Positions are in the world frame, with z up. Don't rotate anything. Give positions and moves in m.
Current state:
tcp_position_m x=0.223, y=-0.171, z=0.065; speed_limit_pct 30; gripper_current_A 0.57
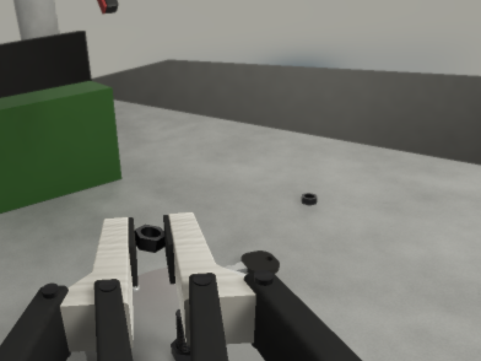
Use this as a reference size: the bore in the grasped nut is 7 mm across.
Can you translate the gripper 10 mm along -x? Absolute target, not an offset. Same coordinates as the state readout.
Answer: x=0.213, y=-0.171, z=0.065
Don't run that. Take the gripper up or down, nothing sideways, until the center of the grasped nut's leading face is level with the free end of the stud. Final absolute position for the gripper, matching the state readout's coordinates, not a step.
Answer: x=0.223, y=-0.171, z=0.035
